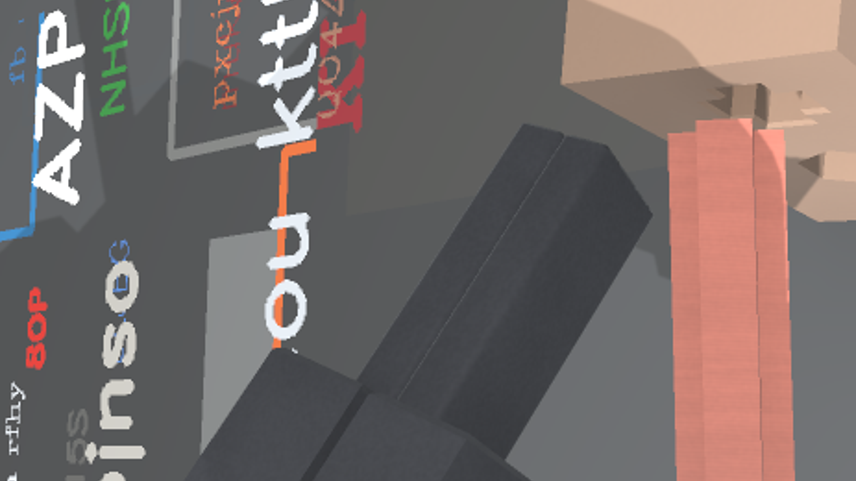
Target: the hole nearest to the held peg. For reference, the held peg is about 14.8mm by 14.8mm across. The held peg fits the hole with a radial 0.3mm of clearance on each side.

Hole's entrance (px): [763, 107]
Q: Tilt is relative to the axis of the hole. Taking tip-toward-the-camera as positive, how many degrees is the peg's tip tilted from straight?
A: -4 degrees
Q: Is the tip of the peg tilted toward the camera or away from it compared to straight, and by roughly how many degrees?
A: Away from the camera, 4°
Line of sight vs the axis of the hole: 72°
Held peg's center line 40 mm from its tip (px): [736, 445]
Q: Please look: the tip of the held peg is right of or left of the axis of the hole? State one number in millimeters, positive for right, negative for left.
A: -4.4
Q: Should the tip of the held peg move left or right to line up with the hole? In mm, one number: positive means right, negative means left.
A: 4.4
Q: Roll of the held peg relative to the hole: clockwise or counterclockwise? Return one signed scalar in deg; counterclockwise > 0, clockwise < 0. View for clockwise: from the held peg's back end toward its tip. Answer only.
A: -28
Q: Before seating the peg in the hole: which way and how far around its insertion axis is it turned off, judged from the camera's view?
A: clockwise 28°
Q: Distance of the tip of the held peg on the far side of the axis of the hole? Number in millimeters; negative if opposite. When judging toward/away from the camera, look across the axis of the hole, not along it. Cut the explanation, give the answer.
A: -7.9
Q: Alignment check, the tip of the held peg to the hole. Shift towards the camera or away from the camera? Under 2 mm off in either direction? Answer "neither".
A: Away
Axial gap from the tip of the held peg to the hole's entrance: 7.5 mm
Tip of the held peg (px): [727, 140]
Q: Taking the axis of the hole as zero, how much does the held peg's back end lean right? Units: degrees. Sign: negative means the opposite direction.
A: 7
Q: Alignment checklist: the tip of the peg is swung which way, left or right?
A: left
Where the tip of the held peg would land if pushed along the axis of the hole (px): [732, 83]
